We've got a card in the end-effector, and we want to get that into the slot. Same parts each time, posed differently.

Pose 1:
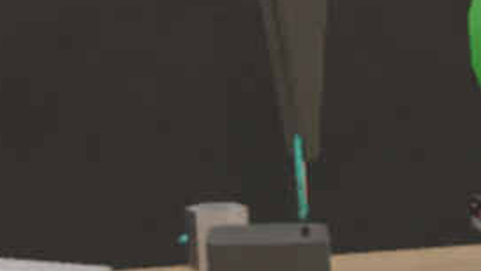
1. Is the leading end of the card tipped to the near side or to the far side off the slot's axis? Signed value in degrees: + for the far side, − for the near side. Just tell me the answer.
0.0
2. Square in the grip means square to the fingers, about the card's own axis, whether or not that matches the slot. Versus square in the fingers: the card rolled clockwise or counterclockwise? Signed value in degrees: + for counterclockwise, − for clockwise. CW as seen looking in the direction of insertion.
-18.3
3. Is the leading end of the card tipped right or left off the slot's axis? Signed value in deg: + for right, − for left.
0.0
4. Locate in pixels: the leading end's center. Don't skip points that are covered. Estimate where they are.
(303,214)
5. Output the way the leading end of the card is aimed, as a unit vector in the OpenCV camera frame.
[0.06, 1.00, 0.00]
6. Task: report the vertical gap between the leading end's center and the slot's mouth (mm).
6.2

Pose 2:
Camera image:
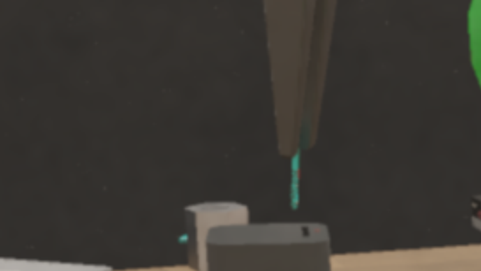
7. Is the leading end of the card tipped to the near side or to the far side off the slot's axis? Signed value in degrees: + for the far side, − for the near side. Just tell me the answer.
8.2
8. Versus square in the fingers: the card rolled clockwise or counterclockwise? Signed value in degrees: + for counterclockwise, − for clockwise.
20.4
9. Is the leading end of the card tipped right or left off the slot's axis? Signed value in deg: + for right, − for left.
-4.7
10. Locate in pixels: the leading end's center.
(294,200)
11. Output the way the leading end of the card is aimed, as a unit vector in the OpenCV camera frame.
[0.02, 0.99, 0.16]
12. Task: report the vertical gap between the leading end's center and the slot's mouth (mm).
12.8

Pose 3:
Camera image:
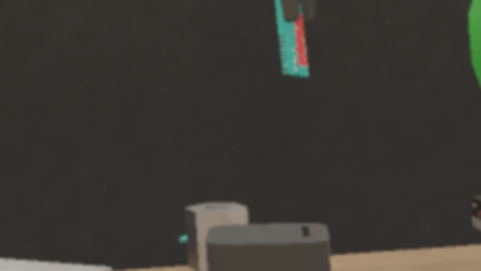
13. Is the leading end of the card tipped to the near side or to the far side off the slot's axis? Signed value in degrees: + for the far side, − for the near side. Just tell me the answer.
-7.7
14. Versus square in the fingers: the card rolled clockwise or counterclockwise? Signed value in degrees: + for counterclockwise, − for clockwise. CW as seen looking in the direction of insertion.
-4.0
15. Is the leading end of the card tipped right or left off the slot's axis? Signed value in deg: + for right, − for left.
2.1
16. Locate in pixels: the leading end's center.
(295,75)
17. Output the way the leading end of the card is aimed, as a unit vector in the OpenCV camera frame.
[0.07, 0.99, -0.14]
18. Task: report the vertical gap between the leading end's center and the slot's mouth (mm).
63.9
